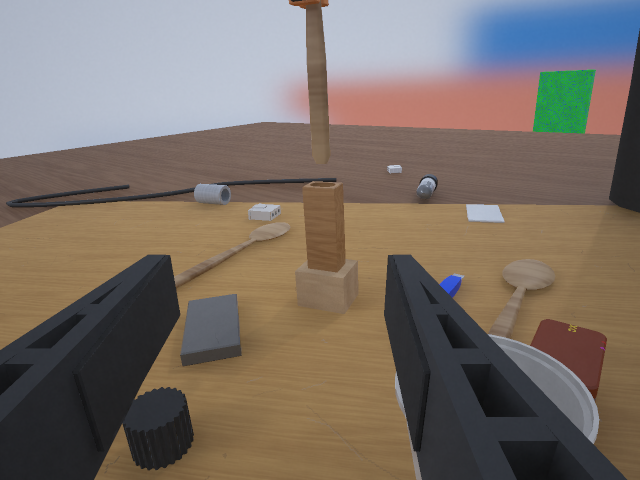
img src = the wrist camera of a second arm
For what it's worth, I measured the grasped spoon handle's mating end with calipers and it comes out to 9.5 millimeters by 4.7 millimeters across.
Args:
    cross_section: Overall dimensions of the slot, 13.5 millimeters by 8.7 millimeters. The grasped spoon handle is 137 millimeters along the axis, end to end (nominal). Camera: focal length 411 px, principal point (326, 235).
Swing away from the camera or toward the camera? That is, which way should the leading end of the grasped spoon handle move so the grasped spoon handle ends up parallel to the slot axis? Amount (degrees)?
0.0°
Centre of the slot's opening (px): (322, 184)
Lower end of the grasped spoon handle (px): (321, 163)
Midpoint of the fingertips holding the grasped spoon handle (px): (309, 5)
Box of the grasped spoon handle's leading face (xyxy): [316, 162, 327, 164]
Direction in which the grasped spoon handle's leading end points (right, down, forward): [0.05, 0.93, 0.35]
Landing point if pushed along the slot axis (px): (322, 184)
